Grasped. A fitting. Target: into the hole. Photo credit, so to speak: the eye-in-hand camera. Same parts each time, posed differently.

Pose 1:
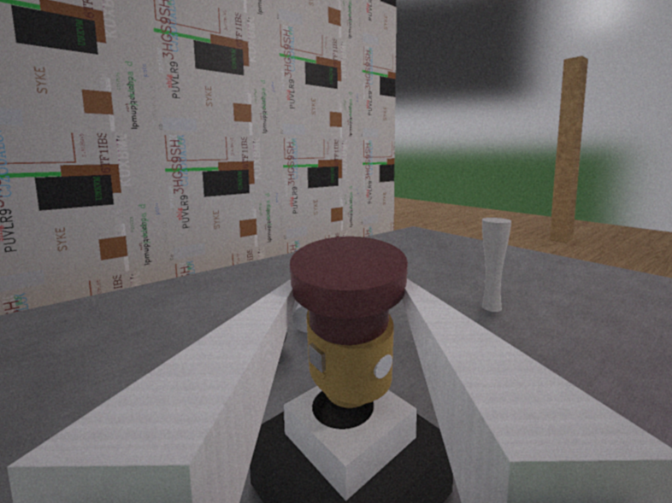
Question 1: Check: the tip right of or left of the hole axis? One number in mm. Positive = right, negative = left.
3.8

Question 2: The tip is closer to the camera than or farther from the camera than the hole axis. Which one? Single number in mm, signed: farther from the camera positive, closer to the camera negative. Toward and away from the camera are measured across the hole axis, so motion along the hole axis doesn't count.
4.9

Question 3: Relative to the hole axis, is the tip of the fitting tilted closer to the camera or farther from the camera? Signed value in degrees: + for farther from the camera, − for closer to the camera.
9

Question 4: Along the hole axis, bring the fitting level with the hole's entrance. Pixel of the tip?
[349, 398]

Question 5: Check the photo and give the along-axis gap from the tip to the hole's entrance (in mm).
7.5

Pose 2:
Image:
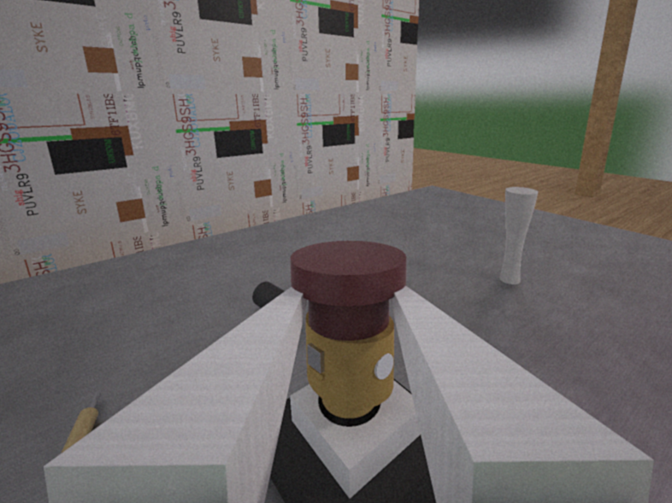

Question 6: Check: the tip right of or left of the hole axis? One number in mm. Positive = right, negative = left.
-0.1

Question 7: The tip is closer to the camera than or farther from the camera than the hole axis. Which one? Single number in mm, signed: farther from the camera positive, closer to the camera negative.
-2.2

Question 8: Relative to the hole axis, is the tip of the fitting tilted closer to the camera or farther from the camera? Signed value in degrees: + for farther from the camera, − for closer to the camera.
-8

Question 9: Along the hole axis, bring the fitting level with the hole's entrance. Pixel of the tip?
[349, 401]

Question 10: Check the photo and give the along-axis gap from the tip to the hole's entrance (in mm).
2.2

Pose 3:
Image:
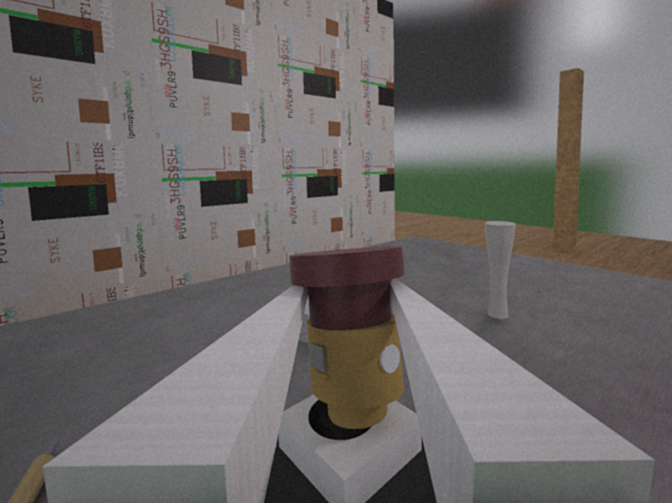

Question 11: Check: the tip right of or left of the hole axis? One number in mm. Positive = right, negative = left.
8.3

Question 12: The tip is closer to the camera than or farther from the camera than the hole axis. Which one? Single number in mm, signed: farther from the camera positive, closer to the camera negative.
-5.8

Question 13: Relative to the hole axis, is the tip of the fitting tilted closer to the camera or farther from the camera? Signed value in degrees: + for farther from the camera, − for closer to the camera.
-12

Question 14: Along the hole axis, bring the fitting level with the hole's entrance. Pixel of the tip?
[358, 421]

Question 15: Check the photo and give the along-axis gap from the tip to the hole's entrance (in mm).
4.6
